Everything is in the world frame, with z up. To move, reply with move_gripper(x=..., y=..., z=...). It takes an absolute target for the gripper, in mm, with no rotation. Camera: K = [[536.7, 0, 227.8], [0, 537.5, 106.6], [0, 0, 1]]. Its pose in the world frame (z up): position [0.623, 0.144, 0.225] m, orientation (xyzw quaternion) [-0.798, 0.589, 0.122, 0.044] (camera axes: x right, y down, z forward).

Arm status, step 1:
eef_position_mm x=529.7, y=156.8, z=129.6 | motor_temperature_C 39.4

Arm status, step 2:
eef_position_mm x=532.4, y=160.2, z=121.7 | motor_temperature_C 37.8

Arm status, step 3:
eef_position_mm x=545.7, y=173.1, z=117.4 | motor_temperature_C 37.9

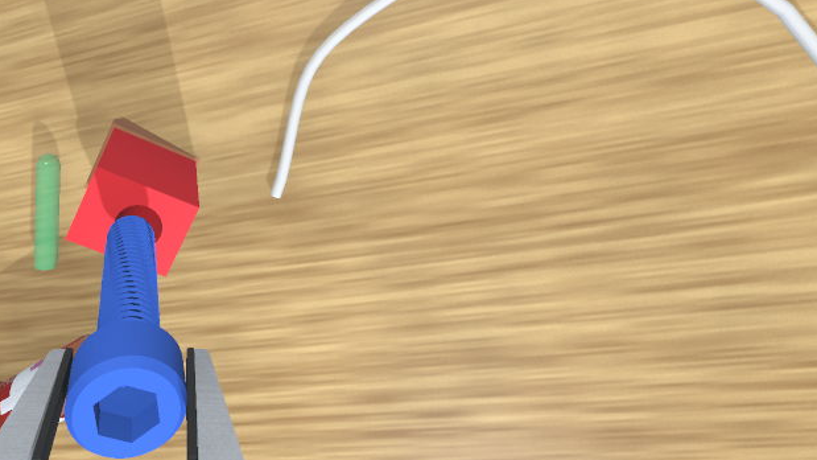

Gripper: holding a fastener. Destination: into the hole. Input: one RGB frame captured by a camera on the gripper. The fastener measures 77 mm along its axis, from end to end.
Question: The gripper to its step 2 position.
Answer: move_gripper(x=532.4, y=160.2, z=121.7)
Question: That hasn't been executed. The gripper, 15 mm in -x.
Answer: move_gripper(x=530.7, y=173.1, z=117.4)
